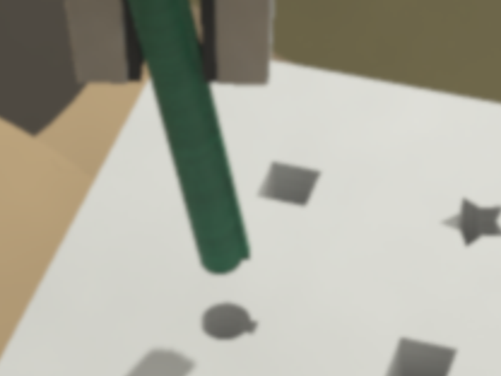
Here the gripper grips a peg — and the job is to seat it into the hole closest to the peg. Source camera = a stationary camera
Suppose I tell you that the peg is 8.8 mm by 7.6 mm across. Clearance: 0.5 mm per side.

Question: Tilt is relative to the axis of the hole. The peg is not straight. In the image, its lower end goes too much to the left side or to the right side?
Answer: right
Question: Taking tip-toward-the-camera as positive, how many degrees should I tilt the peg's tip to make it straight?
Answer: 12 degrees
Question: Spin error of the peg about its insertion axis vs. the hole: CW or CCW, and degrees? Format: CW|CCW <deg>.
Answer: CCW 16
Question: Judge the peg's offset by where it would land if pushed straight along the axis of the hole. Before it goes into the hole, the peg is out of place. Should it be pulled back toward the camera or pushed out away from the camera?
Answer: Pulled back
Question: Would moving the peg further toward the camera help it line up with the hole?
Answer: Yes
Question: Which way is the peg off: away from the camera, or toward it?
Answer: away
